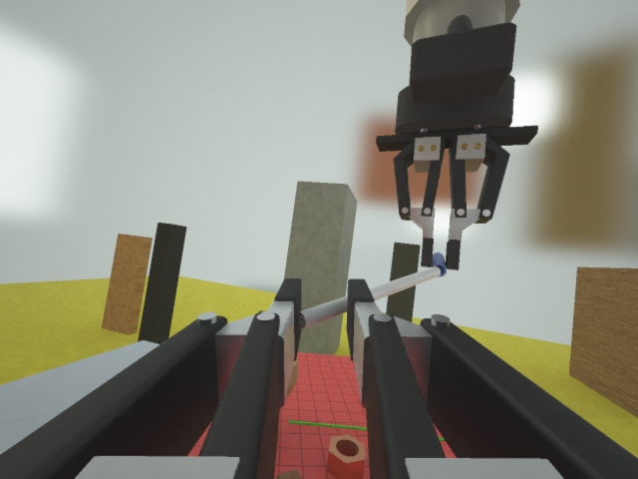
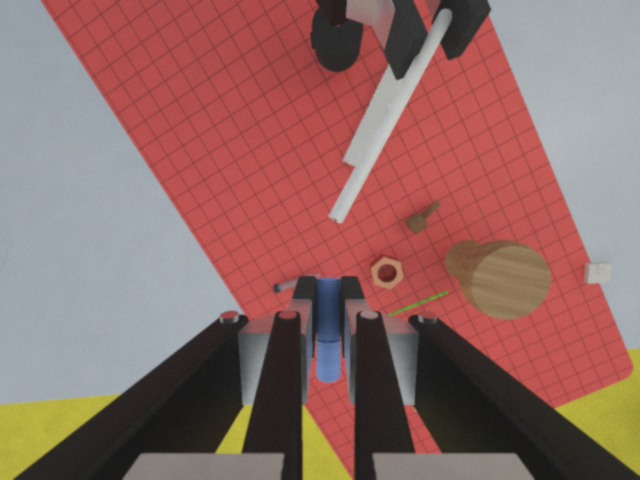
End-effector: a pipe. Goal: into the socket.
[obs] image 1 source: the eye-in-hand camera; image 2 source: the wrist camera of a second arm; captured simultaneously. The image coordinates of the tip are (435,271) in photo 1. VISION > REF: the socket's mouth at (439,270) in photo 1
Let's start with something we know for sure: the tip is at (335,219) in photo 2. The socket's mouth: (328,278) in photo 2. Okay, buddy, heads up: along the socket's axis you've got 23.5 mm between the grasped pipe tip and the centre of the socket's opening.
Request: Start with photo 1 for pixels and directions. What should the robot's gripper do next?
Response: Swing the pipe's back end 28° to the right, pivoting on its tip. Move the pipe 3 mm to the right and 5 mm toward the bottom of the picture. Then push it straight in.
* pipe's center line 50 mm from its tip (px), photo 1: (383,290)
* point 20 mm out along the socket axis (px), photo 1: (439,278)
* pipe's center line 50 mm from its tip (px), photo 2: (393,112)
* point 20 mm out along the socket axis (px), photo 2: (328,229)
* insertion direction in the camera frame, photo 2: [0.00, 1.00, -0.07]
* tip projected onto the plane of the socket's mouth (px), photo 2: (335,279)
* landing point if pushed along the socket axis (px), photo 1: (435,262)
